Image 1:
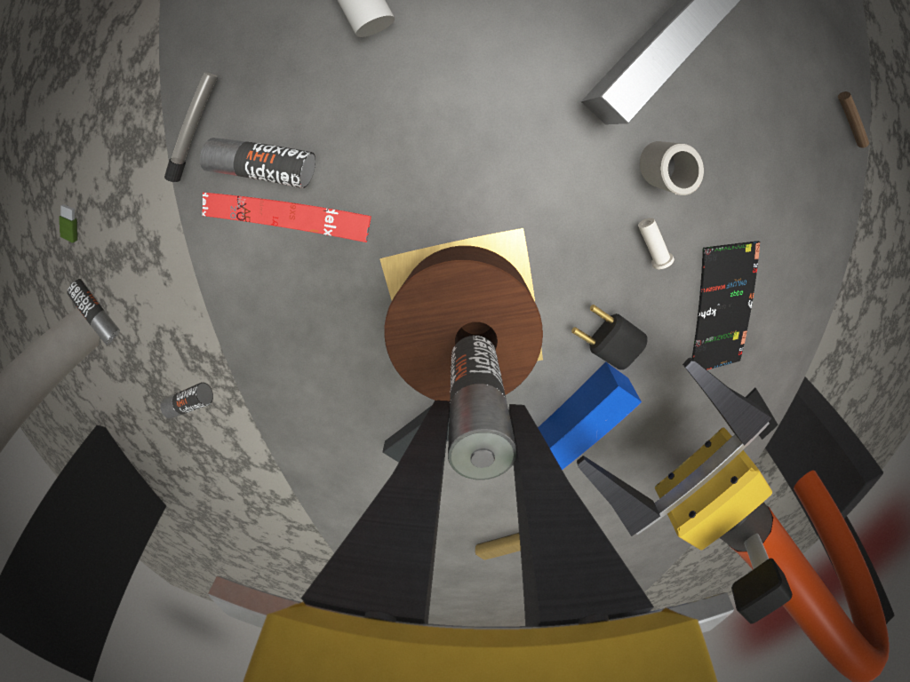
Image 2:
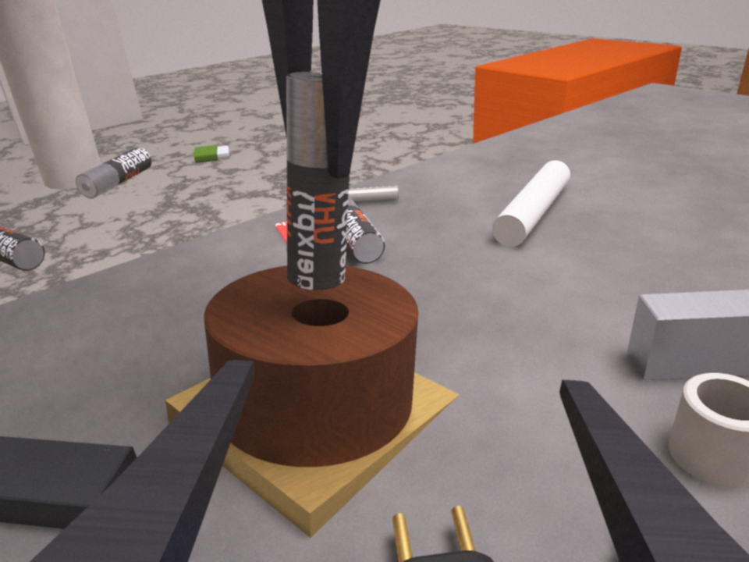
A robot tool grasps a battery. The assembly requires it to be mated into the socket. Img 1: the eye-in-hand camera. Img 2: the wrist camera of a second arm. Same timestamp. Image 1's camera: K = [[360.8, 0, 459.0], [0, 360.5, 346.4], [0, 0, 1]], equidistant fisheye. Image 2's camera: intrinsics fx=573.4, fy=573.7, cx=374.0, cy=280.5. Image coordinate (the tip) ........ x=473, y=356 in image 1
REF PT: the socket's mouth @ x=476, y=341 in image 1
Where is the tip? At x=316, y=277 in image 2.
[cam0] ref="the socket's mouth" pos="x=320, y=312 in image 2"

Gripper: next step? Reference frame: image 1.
Swing the battery's rear end 2 degrees left, pivoting on its tip. Move the battery 1.1 mm right and 1.0 mm to the near side. Then guide it straight in.
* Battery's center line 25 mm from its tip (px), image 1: x=476, y=382
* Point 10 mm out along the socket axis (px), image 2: x=320, y=288
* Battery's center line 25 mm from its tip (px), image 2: x=317, y=212
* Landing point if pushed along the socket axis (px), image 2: x=316, y=311
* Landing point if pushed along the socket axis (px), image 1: x=474, y=343

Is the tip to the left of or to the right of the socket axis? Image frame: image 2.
Left

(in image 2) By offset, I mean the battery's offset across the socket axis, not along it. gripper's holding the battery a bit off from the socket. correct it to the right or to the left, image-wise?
to the right

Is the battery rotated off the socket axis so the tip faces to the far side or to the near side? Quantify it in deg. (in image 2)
2 degrees to the far side

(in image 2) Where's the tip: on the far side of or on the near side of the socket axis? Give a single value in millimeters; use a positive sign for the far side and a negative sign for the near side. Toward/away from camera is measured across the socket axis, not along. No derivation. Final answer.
0.4
